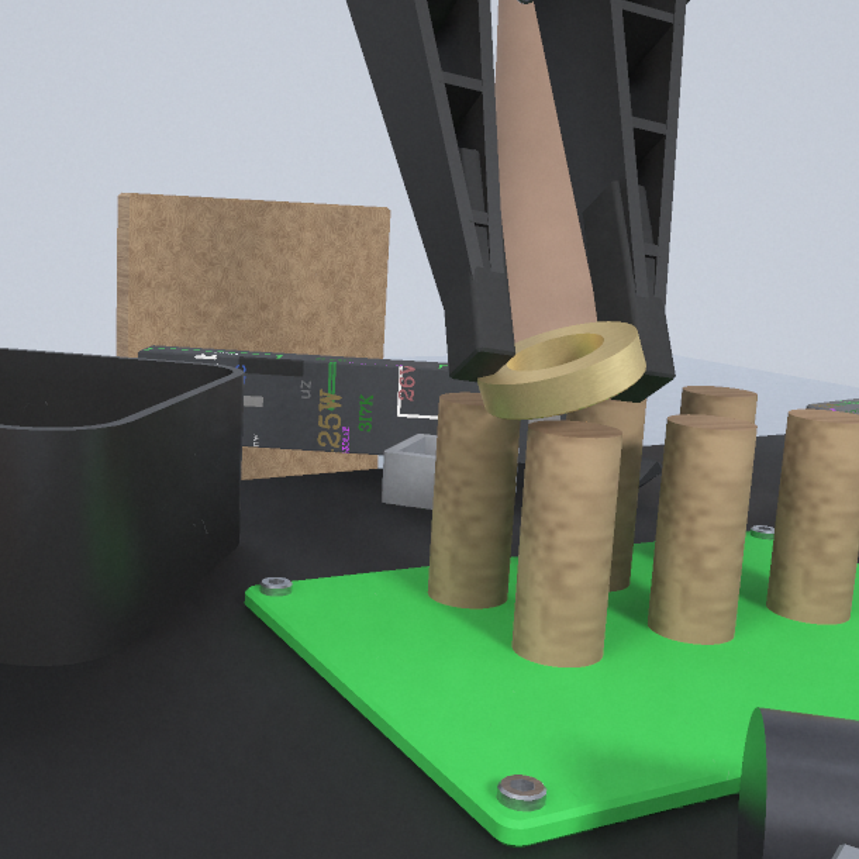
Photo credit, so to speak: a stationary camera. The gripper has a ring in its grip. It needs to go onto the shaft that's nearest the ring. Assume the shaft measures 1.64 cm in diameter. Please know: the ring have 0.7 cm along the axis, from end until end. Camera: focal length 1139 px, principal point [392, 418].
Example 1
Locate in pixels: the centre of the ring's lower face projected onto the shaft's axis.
[578, 390]

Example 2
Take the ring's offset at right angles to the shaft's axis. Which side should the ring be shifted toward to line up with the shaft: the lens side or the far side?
the lens side

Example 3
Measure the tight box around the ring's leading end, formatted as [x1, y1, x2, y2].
[485, 355, 646, 420]

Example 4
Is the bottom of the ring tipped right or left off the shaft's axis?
right

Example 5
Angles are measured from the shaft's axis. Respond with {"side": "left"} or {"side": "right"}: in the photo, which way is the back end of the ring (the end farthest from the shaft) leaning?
{"side": "left"}

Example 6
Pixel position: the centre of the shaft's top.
[575, 428]

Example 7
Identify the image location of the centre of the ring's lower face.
[564, 386]

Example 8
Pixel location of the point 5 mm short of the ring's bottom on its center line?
[557, 360]

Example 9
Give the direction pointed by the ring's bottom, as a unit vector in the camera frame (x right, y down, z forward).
[0.30, 0.91, 0.29]

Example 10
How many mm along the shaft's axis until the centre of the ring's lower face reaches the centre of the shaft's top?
7 mm

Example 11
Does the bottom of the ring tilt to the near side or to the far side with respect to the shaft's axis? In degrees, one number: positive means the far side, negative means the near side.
+11.0

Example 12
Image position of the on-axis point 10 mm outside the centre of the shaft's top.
[579, 372]

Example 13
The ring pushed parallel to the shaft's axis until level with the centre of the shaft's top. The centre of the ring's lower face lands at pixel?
[561, 424]
